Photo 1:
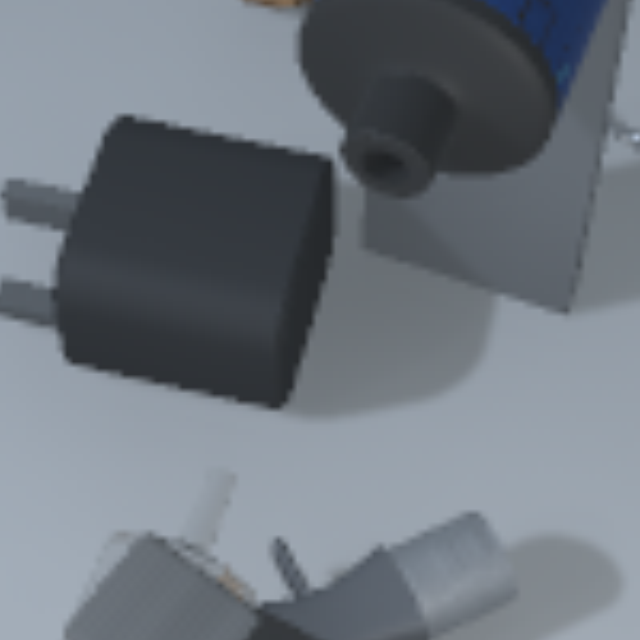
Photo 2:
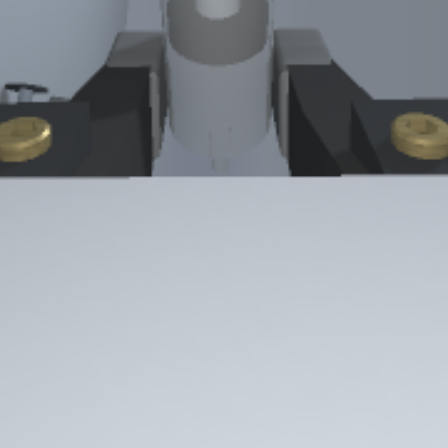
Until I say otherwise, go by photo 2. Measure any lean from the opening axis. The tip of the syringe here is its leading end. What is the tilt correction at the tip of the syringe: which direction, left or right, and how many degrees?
Left, 7°

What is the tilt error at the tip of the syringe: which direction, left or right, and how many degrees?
Right, 7°

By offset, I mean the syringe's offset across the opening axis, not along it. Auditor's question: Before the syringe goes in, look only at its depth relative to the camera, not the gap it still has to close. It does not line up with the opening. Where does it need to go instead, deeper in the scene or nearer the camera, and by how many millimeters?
Nearer the camera, 2 mm

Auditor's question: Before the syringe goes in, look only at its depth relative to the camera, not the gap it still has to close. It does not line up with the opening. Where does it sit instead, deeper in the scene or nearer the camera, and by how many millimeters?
Deeper in the scene, 2 mm

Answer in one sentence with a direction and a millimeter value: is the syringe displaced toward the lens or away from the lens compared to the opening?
It is displaced 2 mm away from the lens.
